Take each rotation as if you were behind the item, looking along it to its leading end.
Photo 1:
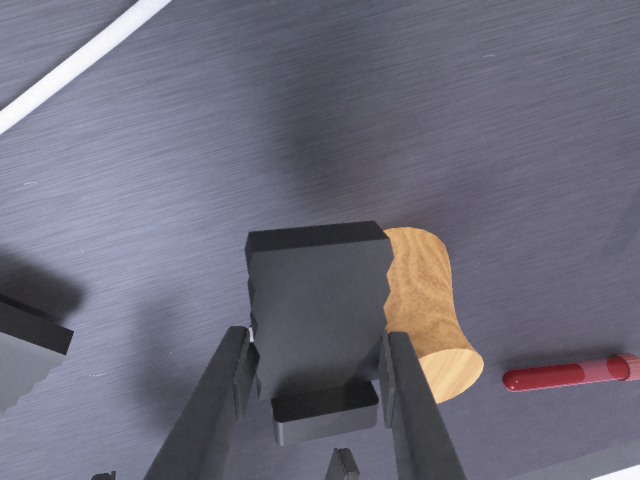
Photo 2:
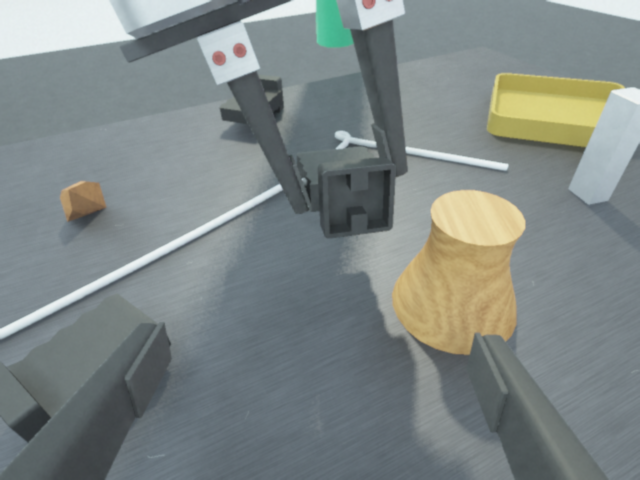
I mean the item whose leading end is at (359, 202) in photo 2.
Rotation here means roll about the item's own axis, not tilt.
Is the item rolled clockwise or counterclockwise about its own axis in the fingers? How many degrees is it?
counterclockwise, 15.6°

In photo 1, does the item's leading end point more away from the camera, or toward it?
away
